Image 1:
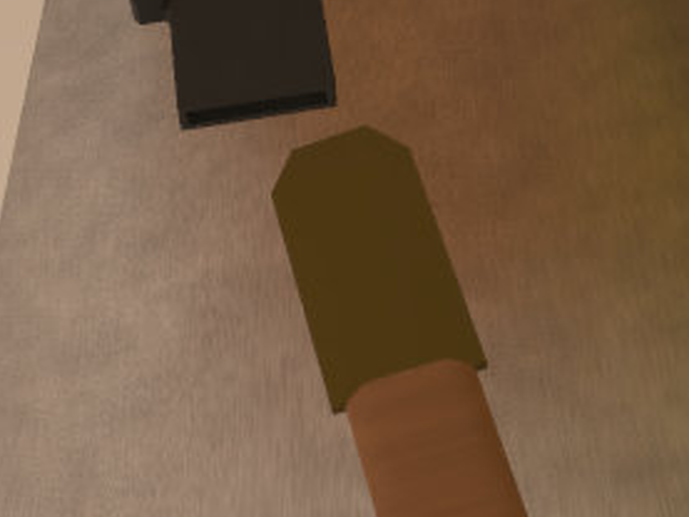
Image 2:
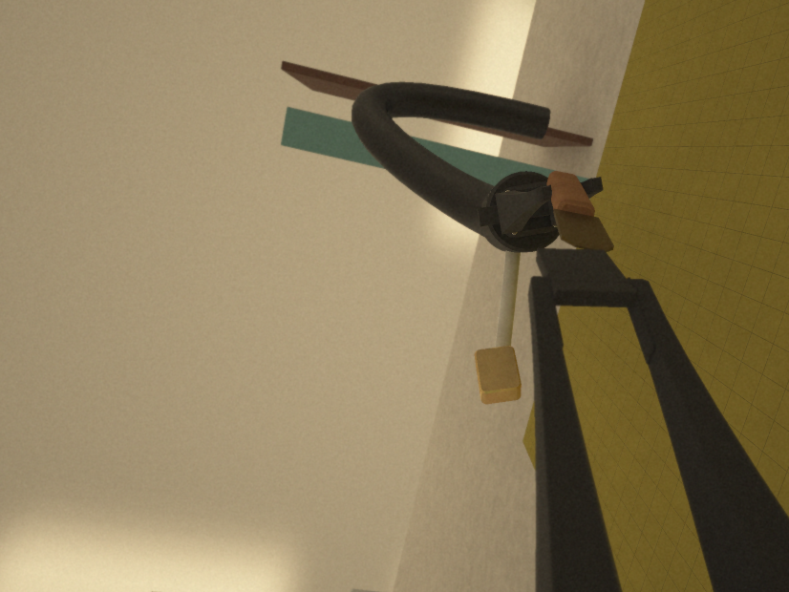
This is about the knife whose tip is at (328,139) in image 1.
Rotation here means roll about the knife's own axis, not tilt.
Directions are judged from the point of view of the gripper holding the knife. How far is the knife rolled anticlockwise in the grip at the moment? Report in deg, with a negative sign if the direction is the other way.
+19

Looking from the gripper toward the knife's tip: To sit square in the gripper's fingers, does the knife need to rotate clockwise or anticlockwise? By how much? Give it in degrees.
19° clockwise

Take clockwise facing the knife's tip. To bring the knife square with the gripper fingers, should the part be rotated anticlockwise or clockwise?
anticlockwise

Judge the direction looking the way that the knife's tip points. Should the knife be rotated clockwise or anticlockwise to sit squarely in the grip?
clockwise
